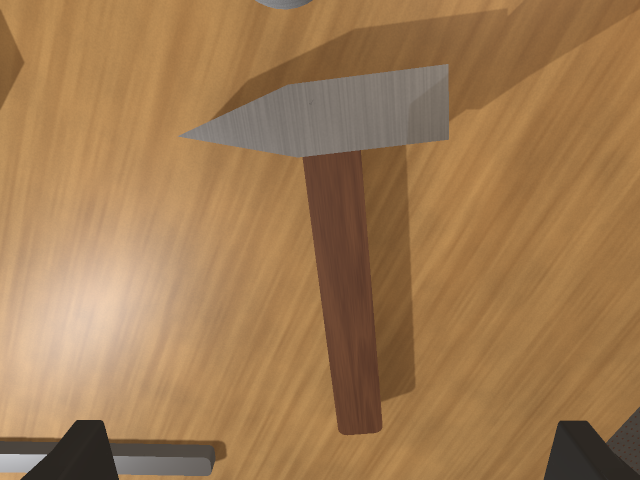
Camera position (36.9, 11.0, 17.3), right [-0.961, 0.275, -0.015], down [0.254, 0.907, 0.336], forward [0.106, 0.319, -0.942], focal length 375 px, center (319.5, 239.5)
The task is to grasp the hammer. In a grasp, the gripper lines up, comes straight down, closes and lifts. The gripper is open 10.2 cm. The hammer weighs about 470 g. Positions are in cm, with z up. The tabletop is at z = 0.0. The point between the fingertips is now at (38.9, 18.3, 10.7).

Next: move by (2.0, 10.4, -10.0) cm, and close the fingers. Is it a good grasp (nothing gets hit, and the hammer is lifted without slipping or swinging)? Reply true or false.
false
